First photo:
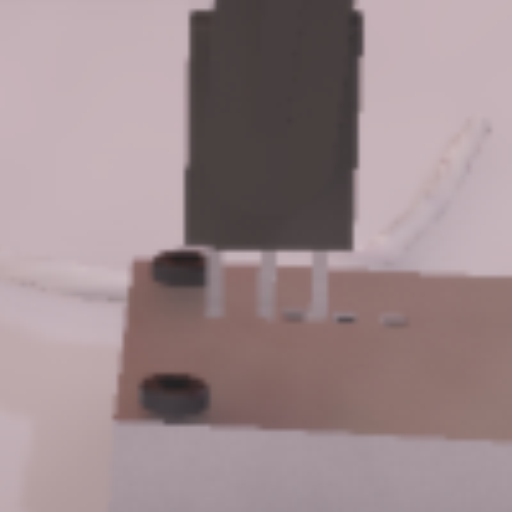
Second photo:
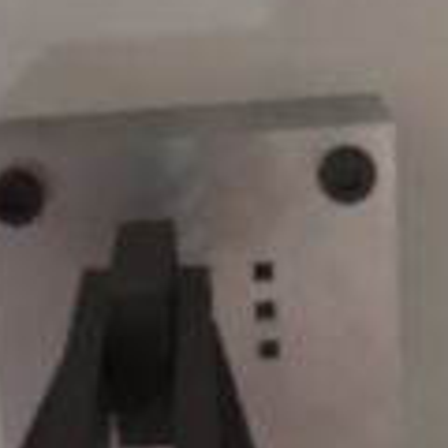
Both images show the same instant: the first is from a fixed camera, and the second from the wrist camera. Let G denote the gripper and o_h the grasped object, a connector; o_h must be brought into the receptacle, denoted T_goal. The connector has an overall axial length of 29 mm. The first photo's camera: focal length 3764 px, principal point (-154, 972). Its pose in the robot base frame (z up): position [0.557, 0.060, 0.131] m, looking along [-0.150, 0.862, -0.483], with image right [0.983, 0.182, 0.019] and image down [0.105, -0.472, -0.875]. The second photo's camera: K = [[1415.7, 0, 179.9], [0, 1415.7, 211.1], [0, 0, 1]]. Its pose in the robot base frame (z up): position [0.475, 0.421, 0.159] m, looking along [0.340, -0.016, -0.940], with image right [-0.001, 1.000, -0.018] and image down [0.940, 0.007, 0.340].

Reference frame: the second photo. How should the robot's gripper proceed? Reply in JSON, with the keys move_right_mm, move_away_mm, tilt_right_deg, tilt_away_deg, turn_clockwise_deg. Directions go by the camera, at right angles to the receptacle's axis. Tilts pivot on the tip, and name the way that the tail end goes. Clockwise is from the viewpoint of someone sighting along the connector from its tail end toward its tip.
{"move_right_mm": 12.7, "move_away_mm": 7.4, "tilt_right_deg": 0, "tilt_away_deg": 2, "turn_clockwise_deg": 0}

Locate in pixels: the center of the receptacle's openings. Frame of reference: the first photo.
(345, 317)

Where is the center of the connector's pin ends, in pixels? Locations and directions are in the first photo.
(266, 316)

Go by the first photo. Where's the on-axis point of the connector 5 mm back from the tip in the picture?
(267, 266)

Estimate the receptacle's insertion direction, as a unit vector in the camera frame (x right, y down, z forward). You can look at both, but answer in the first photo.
[-0.02, 0.88, 0.48]

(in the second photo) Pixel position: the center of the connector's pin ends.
(155, 266)

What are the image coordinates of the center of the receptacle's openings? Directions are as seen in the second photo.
(265, 312)

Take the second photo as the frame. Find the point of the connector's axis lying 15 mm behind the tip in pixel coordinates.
(149, 315)

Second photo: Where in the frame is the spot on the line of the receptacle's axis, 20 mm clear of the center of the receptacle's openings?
(273, 389)

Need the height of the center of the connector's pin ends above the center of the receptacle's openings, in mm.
3.9 mm

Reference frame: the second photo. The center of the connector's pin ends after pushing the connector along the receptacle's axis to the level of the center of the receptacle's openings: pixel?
(156, 254)

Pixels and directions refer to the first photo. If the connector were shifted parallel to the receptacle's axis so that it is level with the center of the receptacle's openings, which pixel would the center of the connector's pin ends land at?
(263, 353)

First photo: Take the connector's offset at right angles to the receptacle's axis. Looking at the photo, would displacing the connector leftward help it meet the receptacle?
No

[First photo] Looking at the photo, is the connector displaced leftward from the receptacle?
Yes
